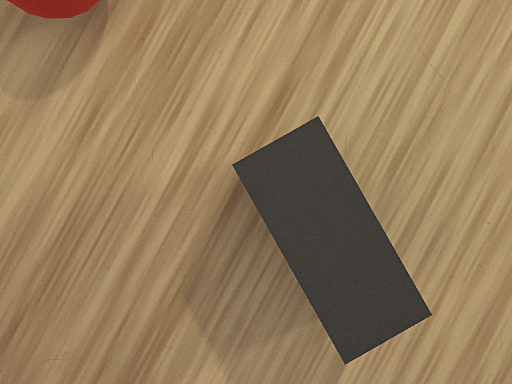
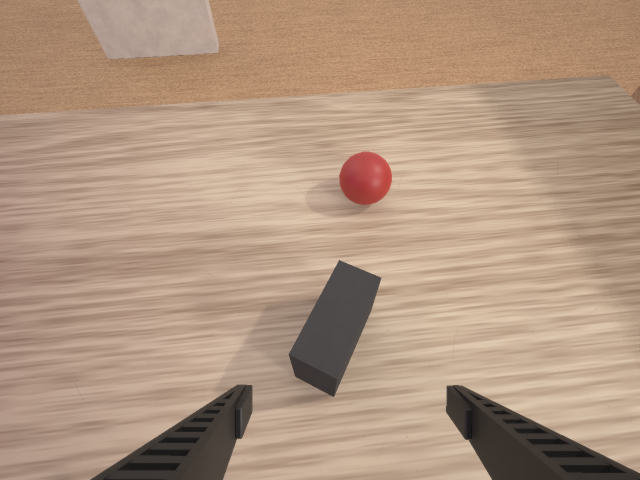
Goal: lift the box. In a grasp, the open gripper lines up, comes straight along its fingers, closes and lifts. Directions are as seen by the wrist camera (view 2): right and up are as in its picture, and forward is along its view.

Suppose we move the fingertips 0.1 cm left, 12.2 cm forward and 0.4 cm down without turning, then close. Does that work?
Yes
